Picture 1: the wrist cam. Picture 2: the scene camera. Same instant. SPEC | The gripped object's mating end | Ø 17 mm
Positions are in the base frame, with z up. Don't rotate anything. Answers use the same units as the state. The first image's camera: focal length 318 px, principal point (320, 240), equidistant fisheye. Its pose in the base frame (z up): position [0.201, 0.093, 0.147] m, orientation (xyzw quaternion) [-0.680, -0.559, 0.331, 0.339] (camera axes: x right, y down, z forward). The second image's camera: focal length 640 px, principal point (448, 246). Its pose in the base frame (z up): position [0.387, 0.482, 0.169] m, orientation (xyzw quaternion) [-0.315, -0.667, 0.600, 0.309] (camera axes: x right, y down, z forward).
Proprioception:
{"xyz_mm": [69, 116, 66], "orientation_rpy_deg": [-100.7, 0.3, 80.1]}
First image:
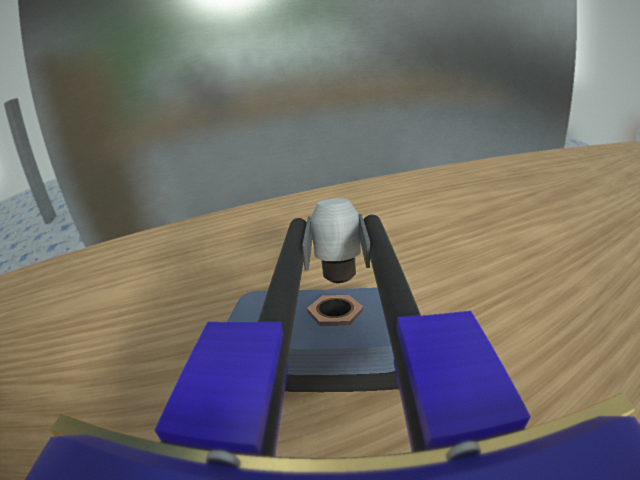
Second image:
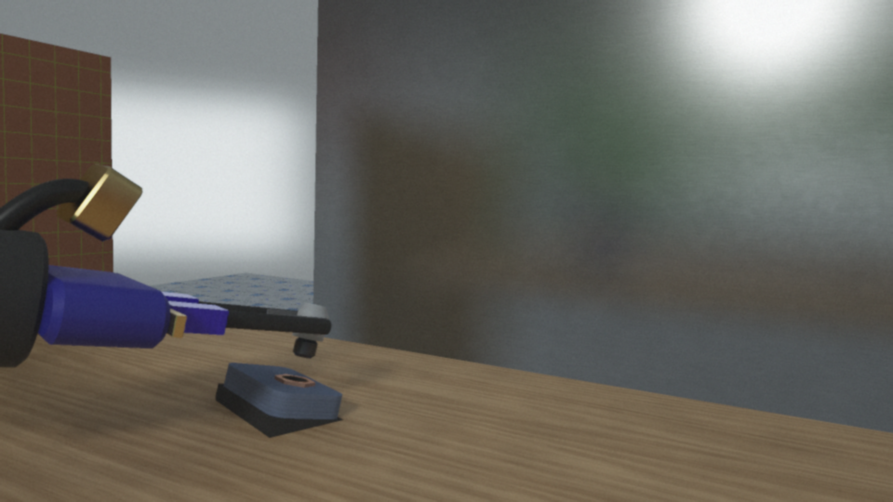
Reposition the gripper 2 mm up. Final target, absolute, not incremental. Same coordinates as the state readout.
[69, 116, 68]

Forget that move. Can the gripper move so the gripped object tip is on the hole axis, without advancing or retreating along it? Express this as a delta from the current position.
[0, -3, 0]

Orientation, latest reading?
[-100.7, 0.3, 80.1]
